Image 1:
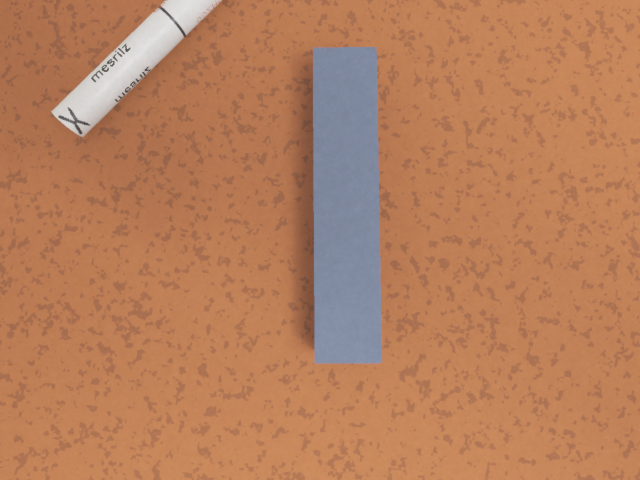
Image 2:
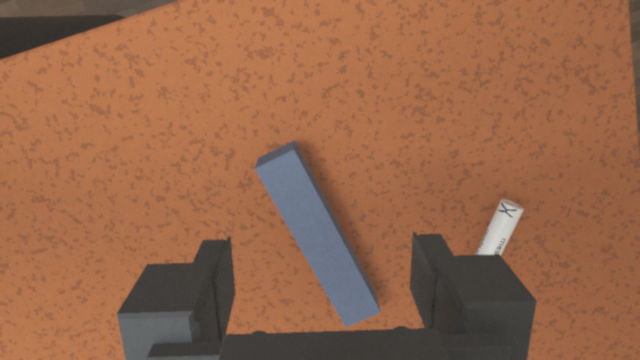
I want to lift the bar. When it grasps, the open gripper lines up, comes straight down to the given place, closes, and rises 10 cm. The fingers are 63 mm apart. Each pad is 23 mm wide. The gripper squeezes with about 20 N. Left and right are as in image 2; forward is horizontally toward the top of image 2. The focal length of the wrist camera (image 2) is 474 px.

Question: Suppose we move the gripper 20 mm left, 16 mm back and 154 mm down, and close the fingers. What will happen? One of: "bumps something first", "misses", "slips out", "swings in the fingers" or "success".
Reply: success
